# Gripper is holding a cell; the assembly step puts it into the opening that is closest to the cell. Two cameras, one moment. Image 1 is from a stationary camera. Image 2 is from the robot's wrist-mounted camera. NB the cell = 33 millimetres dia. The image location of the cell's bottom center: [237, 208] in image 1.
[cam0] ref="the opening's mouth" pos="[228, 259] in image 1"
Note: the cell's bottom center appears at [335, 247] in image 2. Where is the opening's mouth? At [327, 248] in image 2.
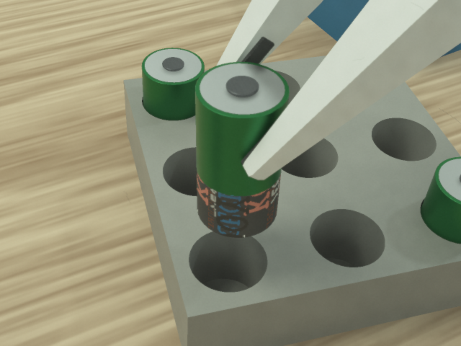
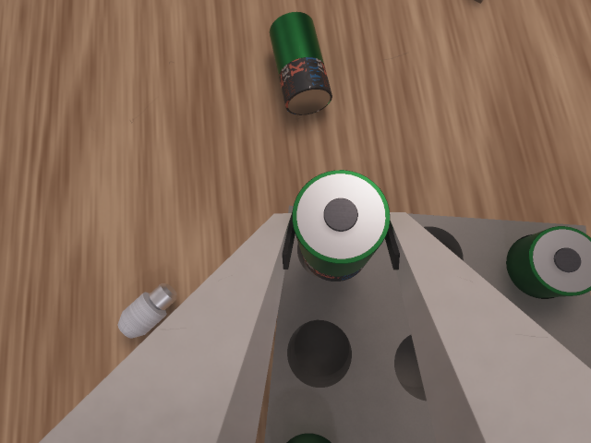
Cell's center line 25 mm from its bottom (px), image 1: [239, 163]
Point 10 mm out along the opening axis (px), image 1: [229, 245]
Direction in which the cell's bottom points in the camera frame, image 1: [-0.02, 0.72, 0.69]
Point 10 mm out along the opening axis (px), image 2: [327, 245]
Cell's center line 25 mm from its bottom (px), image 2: [336, 237]
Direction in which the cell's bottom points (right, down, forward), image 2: [0.07, 0.25, 0.97]
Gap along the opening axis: 27.6 mm
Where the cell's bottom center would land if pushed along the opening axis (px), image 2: [335, 255]
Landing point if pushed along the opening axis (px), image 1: [233, 250]

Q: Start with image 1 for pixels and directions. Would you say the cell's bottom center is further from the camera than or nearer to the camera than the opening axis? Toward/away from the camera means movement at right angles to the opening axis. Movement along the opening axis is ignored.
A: Further

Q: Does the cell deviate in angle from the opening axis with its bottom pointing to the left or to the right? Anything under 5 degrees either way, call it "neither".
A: neither

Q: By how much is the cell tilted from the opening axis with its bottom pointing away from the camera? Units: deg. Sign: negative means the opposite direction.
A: -1

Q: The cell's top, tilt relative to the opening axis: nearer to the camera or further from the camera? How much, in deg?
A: Further, 1 degree

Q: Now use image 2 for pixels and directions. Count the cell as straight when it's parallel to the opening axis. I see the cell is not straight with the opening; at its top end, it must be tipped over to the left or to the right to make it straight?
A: It must be tipped to the left.

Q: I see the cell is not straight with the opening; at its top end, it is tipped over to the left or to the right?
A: It is tipped to the right.
